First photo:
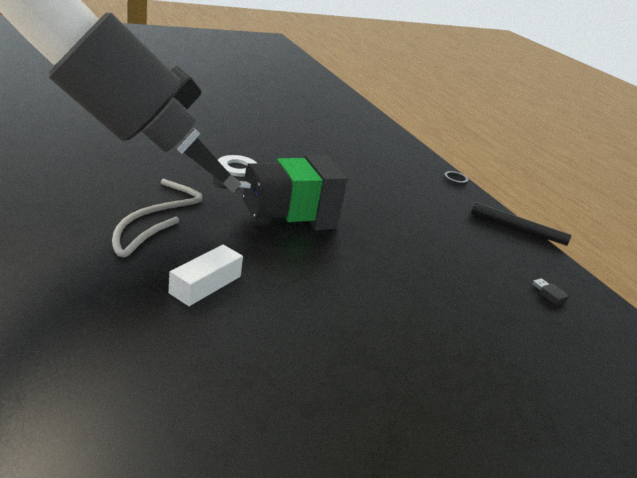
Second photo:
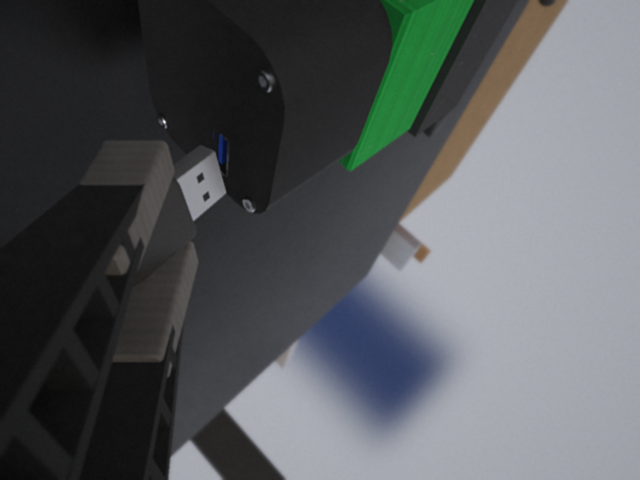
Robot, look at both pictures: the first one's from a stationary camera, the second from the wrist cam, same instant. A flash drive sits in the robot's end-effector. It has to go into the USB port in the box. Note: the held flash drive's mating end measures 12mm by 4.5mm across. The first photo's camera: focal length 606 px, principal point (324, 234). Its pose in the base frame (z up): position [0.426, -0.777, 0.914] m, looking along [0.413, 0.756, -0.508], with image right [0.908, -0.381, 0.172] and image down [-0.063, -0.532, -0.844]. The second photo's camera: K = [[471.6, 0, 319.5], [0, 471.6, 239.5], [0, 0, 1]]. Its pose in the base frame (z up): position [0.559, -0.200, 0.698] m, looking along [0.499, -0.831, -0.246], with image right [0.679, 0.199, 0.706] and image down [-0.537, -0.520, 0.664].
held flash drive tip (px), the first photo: (248, 185)
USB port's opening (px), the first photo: (255, 191)
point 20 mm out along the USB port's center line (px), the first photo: (235, 192)
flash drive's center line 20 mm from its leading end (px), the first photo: (228, 183)
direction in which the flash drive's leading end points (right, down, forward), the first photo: [0.87, 0.06, 0.49]
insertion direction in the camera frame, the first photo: [0.91, -0.06, 0.41]
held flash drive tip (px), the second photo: (214, 169)
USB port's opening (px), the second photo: (220, 153)
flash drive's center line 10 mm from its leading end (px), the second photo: (181, 195)
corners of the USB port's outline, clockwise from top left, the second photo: (213, 128), (228, 141), (226, 176), (213, 163)
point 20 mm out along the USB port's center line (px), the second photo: (148, 194)
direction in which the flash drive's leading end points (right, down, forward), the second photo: [0.57, -0.63, 0.53]
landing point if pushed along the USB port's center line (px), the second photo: (236, 156)
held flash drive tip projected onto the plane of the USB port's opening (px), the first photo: (254, 184)
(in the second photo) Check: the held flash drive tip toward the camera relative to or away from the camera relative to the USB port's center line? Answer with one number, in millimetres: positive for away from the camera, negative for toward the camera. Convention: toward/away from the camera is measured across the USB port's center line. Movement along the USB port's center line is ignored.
-6.5
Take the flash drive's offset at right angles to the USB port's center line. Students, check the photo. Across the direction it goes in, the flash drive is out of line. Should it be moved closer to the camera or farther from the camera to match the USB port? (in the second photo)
Farther
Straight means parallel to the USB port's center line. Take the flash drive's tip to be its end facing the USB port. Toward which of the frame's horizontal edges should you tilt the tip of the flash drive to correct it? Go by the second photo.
Toward the bottom edge
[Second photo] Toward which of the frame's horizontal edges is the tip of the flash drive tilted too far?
Toward the top edge
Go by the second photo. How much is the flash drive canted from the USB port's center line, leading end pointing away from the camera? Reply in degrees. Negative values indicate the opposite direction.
4
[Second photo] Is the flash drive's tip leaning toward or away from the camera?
It's leaning away from the camera.
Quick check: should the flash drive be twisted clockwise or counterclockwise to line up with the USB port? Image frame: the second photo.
clockwise
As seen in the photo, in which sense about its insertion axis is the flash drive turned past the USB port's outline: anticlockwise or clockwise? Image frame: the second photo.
anticlockwise
